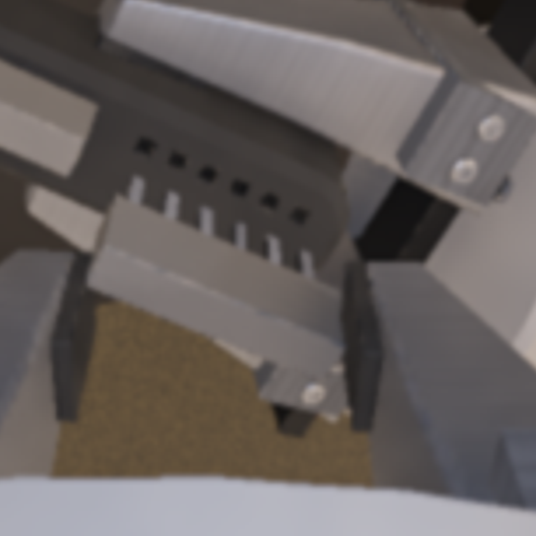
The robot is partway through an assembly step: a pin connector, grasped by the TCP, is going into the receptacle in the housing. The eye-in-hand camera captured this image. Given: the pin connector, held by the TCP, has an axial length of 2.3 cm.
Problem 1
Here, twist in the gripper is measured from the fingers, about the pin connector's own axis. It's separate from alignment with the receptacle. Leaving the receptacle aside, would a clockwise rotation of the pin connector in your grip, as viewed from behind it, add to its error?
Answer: Yes
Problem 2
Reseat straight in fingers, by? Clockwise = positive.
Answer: -25°
